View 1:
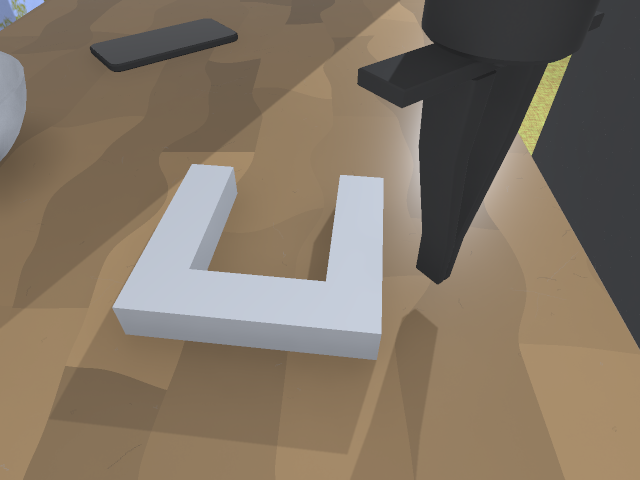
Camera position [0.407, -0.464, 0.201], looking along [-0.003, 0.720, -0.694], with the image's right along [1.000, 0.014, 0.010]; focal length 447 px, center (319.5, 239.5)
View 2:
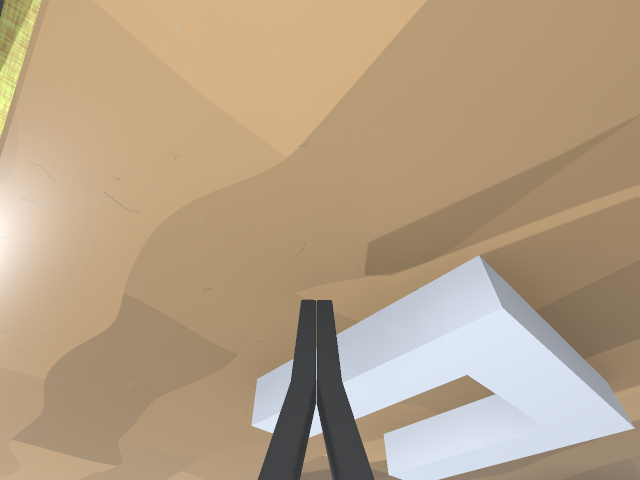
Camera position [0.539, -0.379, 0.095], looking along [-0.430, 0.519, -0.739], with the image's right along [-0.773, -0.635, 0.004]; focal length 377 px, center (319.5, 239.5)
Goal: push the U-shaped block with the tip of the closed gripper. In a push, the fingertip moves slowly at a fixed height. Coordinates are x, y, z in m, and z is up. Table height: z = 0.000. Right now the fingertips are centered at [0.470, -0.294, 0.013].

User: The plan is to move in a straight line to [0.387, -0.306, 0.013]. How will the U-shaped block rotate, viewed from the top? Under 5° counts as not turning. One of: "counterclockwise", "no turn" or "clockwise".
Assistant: clockwise

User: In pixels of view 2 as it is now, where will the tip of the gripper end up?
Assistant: [484, 373]

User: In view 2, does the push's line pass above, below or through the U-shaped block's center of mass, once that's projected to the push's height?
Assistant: Above it

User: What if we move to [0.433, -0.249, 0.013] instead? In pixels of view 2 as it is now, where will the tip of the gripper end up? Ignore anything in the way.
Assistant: [318, 390]

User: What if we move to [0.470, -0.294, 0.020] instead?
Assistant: [316, 330]

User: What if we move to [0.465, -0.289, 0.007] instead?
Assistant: [318, 309]
